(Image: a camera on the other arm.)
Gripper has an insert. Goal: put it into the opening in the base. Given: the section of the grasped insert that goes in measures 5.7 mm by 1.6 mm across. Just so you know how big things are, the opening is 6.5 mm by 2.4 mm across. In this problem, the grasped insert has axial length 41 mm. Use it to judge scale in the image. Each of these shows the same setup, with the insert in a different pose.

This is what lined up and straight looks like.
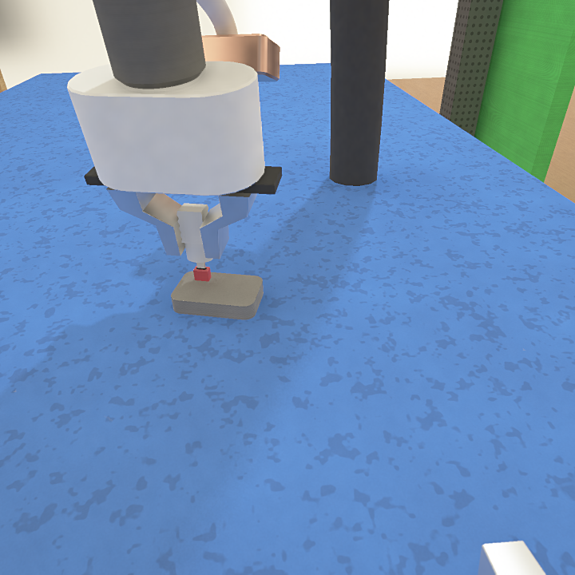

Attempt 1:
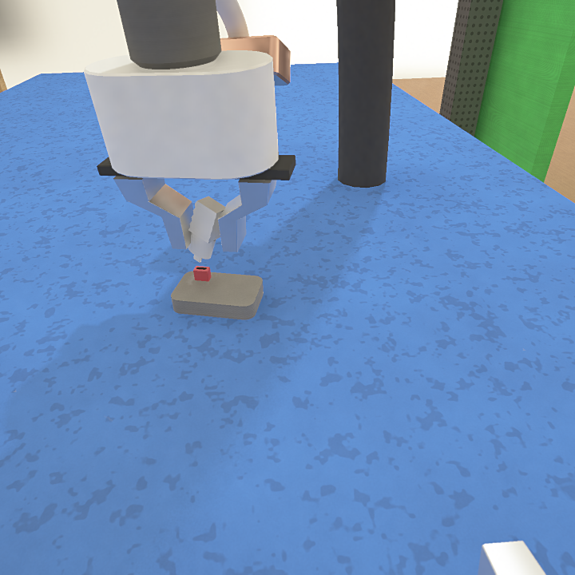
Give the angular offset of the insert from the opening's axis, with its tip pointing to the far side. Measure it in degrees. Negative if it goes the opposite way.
+9
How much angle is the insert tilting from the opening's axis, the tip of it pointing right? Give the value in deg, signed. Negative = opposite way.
-19
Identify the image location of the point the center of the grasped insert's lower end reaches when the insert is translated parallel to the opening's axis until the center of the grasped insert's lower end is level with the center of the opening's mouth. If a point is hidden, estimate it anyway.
(198, 268)
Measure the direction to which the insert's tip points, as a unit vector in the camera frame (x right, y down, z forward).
[-0.33, 0.74, 0.59]
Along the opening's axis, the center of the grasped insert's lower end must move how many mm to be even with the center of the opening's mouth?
6.2 mm

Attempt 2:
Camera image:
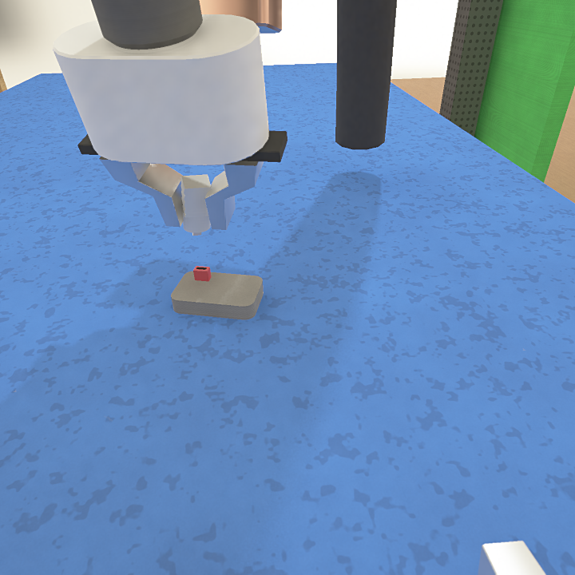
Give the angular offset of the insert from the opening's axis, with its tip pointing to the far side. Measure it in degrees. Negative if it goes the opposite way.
+19
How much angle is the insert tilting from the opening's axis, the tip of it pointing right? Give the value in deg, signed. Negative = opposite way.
-5
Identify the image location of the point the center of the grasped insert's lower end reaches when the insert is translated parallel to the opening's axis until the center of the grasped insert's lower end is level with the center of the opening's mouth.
(201, 264)
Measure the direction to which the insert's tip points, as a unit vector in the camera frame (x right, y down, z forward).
[-0.14, 0.61, 0.78]
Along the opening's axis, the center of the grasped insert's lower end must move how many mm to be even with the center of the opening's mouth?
21.2 mm

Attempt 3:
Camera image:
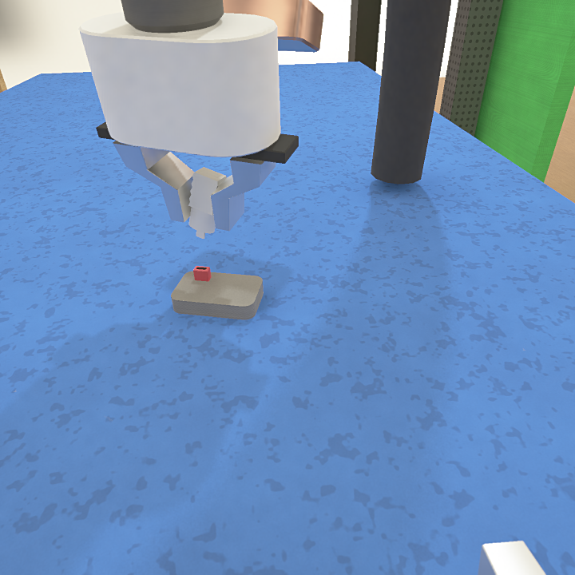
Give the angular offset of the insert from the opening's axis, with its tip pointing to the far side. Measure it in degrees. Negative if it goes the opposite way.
+5
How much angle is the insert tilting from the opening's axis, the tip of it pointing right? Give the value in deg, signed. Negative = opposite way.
-15
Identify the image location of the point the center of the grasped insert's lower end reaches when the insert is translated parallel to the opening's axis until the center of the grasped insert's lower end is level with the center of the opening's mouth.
(204, 268)
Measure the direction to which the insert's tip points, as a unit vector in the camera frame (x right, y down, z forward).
[-0.25, 0.78, 0.57]
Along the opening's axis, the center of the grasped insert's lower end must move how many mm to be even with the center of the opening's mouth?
22.5 mm

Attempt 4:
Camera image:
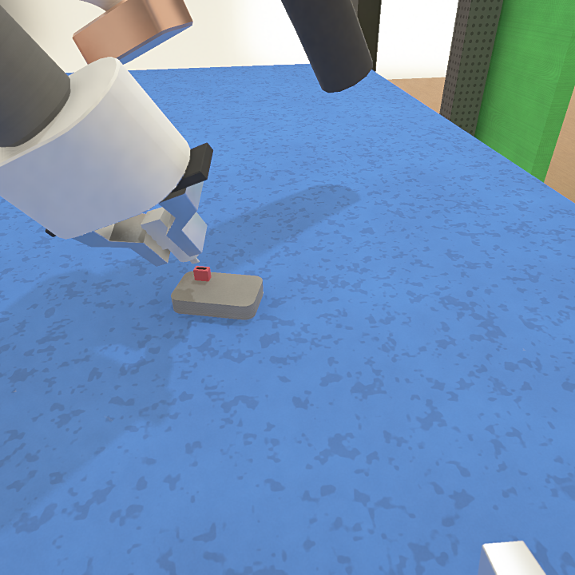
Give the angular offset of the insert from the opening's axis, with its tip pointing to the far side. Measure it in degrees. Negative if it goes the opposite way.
+6
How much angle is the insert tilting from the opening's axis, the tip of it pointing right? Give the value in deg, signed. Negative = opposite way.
+27
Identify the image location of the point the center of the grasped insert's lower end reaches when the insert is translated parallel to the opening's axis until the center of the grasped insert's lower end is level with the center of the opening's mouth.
(197, 271)
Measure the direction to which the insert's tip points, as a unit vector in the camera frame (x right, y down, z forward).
[0.44, 0.60, 0.67]
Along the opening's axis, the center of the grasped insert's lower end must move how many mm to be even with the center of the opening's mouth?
7.0 mm

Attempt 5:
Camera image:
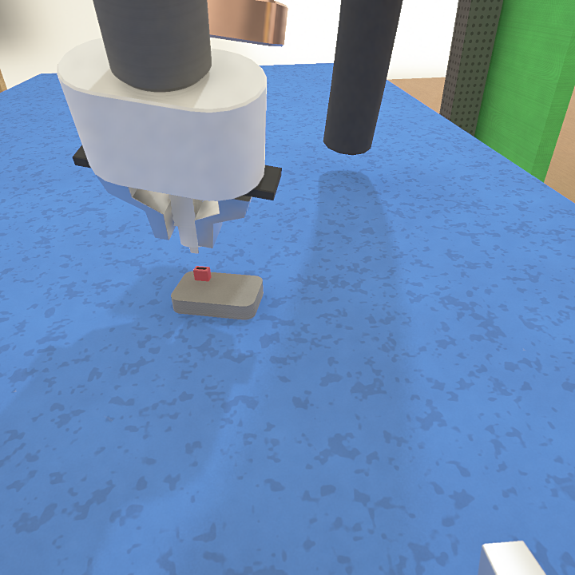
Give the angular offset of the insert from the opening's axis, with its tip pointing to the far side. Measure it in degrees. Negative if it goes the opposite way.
0
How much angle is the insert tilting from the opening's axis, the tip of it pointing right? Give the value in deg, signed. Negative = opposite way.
0
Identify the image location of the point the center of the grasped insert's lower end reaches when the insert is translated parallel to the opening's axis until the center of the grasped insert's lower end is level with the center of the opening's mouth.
(197, 266)
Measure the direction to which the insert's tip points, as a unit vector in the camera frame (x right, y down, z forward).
[0.02, 0.82, 0.57]
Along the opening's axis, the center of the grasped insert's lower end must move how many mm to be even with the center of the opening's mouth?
10.4 mm

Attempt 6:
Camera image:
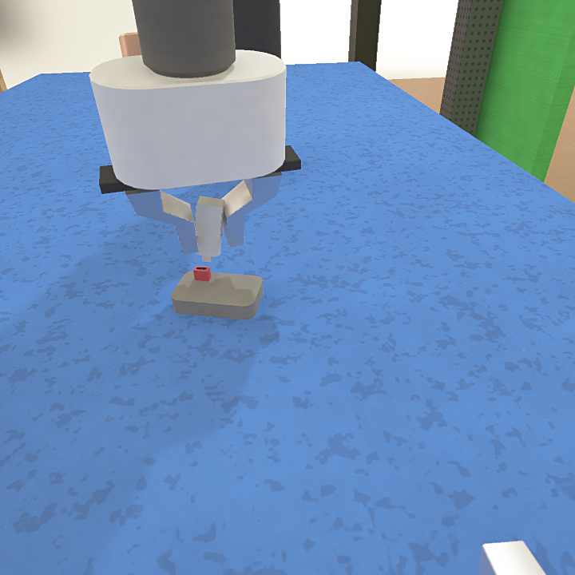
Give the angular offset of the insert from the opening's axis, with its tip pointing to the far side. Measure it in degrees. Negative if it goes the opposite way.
+3
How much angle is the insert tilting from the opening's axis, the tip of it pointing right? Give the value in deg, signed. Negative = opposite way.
-10
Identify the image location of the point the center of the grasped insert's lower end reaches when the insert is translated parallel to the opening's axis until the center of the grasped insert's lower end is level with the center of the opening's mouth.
(207, 267)
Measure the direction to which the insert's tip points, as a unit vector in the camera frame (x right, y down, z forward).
[-0.16, 0.80, 0.58]
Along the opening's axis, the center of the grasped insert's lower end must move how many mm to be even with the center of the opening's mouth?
4.5 mm

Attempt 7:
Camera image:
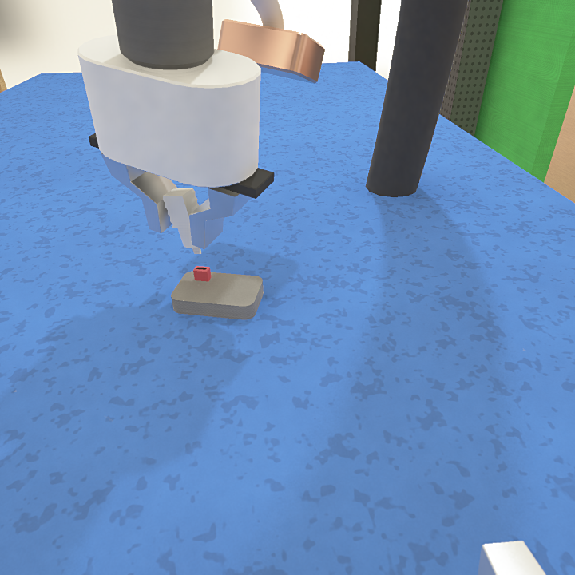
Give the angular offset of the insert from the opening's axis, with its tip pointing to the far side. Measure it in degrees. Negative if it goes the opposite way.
-4
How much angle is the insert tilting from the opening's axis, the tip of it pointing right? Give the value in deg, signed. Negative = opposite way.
+9
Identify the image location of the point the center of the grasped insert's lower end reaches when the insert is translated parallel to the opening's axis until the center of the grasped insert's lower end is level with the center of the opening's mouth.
(199, 264)
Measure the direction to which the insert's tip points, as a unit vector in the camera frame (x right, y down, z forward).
[0.18, 0.83, 0.53]
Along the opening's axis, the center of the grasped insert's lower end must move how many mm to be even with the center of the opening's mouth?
8.5 mm
